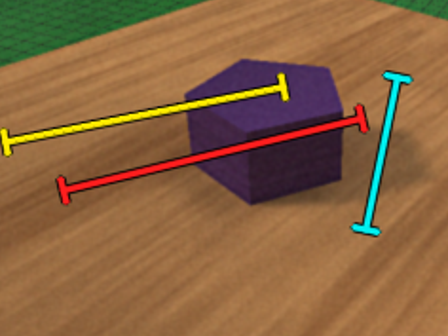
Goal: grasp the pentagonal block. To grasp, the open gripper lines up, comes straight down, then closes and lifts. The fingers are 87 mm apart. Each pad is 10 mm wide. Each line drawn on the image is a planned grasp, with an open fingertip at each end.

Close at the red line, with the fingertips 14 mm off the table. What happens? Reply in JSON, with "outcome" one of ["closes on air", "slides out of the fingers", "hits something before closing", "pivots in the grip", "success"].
{"outcome": "success"}
